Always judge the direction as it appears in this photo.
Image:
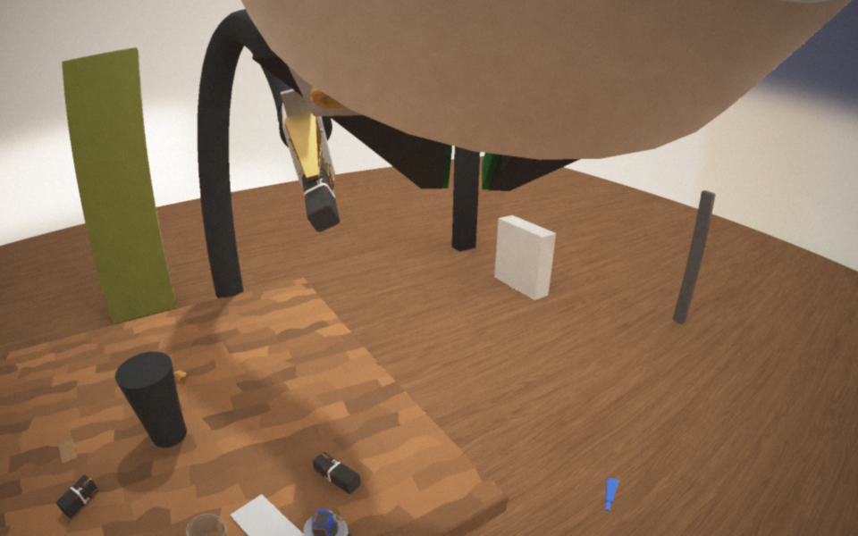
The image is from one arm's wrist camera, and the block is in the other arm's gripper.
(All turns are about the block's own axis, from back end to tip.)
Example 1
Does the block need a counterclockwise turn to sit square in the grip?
No
